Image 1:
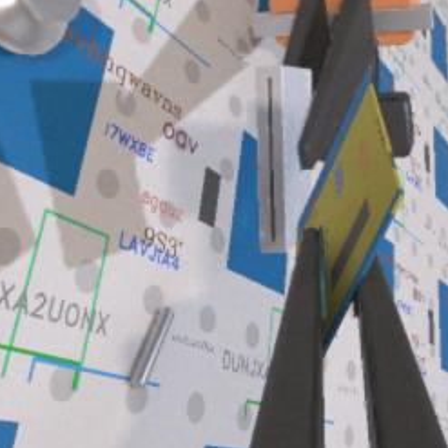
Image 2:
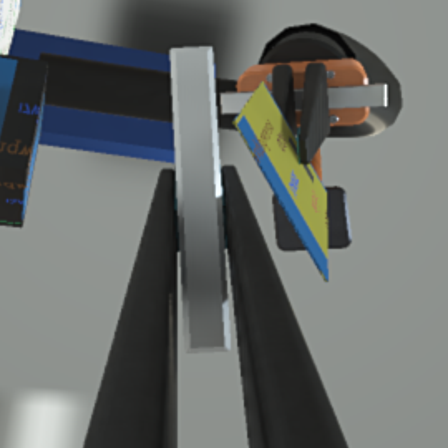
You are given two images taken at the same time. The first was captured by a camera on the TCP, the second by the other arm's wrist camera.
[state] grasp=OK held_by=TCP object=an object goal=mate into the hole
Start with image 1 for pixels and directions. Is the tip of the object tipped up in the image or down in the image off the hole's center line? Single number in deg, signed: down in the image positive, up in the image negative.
-20
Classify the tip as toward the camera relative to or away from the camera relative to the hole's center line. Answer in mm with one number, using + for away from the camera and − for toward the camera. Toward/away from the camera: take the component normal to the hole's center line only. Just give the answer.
-23.5
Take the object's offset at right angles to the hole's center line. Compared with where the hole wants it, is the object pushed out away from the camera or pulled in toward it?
Pulled in
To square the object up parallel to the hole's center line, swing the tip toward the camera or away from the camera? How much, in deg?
7° toward
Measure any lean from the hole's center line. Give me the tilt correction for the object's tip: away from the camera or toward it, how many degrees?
Toward the camera, 7°
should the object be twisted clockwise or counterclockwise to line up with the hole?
counterclockwise
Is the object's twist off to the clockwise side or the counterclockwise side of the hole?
clockwise
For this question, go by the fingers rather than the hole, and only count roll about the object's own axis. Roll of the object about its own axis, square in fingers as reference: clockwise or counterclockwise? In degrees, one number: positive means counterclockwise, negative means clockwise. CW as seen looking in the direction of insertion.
-26
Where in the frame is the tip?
(331, 150)
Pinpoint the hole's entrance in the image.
(270, 159)
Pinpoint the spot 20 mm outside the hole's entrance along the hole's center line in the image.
(251, 165)
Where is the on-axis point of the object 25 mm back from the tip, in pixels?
(333, 183)
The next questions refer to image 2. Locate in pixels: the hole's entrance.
(199, 191)
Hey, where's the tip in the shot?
(280, 201)
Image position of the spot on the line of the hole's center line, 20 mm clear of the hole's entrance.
(199, 191)
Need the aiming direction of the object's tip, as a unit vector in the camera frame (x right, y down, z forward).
[-0.21, 0.11, -0.97]
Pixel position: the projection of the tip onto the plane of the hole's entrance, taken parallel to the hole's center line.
(286, 202)
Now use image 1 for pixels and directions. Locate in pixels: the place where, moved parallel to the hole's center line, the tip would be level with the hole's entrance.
(340, 146)
